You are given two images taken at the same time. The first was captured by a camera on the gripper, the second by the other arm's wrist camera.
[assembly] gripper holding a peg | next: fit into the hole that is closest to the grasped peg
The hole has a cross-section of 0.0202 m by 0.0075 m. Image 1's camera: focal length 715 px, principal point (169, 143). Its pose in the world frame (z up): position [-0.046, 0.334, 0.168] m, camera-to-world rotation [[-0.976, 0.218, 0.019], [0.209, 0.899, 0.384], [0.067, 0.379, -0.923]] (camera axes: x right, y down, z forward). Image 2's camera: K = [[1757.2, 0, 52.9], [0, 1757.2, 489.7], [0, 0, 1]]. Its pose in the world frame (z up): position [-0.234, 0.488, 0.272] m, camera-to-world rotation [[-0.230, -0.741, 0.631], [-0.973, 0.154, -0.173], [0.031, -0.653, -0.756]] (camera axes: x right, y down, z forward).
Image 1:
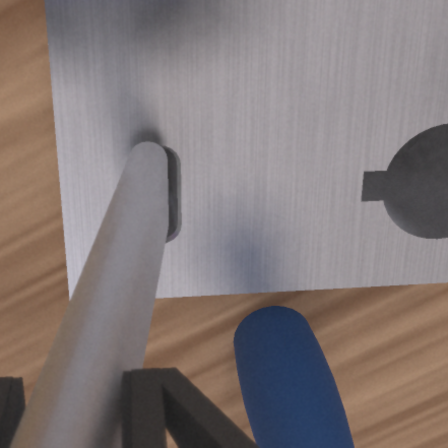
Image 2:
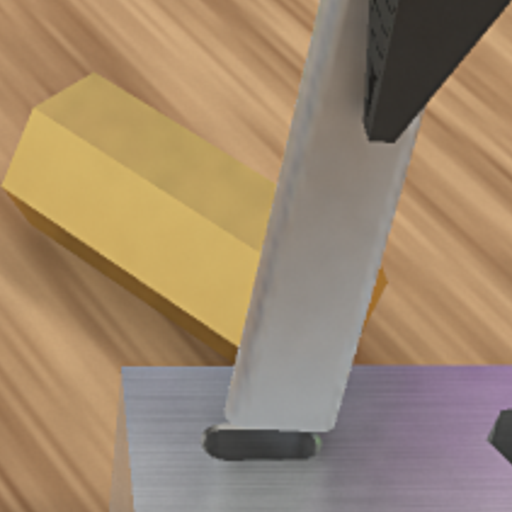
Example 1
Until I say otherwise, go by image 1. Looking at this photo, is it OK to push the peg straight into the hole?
Not yet. Swing the peg's back end 8° to the right and 6° further from the camera, pivoting on its tip. Move the peg 2 mm to the right and 3 mm further from the camera. Then guide it straight in.
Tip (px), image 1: (149, 192)
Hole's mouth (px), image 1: (158, 196)
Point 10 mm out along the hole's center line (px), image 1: (161, 220)
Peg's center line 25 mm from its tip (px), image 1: (133, 249)
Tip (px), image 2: (279, 417)
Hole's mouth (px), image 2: (260, 441)
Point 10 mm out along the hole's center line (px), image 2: (267, 403)
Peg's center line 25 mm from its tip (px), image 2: (309, 301)
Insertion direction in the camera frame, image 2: [-0.03, 0.65, 0.76]
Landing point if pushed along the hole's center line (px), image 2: (276, 433)
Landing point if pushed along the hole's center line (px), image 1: (148, 182)

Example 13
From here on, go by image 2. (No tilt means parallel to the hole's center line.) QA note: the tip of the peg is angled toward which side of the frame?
Left

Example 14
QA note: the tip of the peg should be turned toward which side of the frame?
Right
